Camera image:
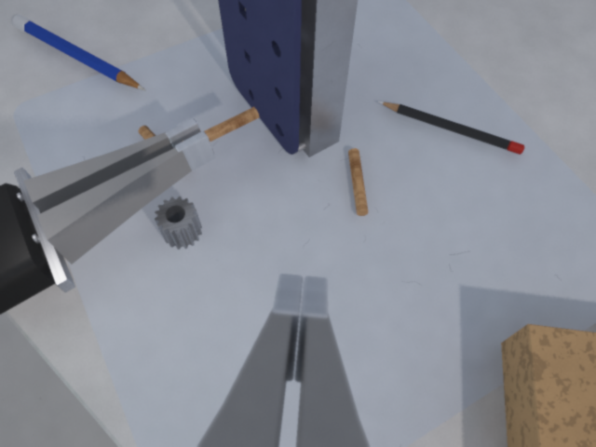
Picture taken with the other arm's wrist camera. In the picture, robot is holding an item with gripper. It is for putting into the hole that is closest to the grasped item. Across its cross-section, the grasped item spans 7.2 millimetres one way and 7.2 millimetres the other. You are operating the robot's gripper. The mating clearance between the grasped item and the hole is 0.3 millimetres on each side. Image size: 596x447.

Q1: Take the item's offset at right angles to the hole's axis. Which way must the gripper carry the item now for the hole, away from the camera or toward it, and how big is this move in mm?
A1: Toward the camera, 3.6 mm.
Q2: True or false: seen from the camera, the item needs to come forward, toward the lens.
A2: True
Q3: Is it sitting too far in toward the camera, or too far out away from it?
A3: Too far out away from it
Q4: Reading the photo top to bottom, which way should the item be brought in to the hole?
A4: Toward the top
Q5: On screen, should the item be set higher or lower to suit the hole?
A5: higher
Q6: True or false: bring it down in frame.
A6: False
